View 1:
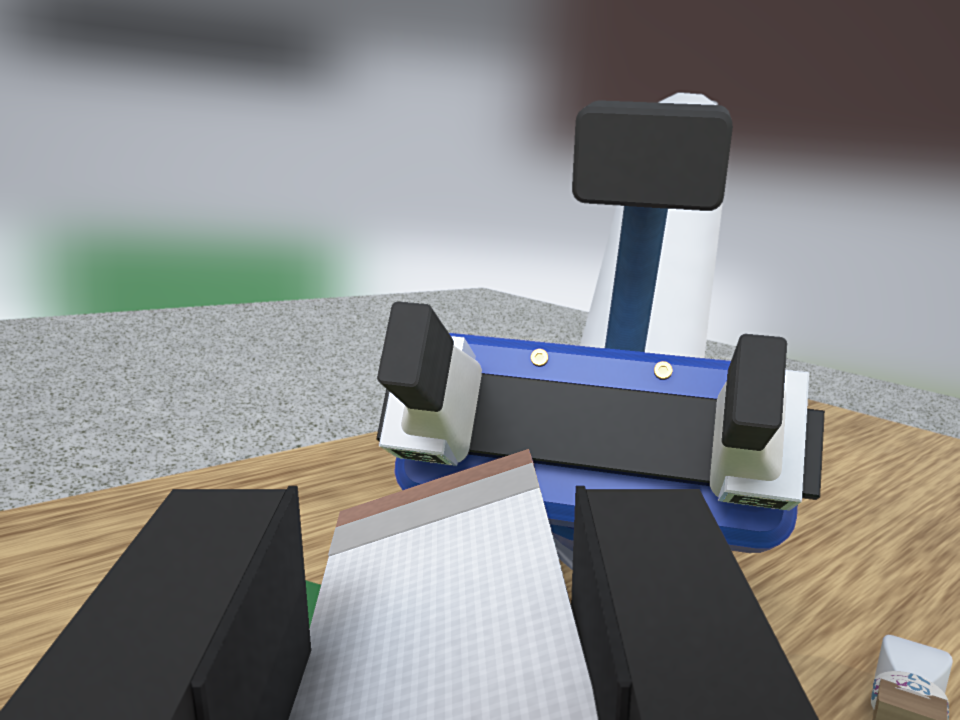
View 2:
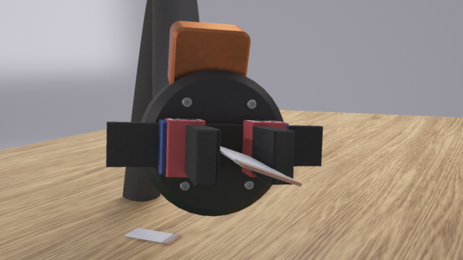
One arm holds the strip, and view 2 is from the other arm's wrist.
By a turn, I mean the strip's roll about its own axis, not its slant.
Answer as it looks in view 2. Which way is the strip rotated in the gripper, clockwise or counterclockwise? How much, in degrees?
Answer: 18 degrees clockwise

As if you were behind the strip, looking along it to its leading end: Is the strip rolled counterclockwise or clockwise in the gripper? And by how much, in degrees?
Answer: 18 degrees counterclockwise

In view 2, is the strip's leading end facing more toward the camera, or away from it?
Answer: Toward

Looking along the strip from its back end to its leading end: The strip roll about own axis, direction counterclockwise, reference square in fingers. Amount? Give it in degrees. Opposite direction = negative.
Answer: 18

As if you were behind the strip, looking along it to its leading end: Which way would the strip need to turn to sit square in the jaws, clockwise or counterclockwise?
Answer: Clockwise
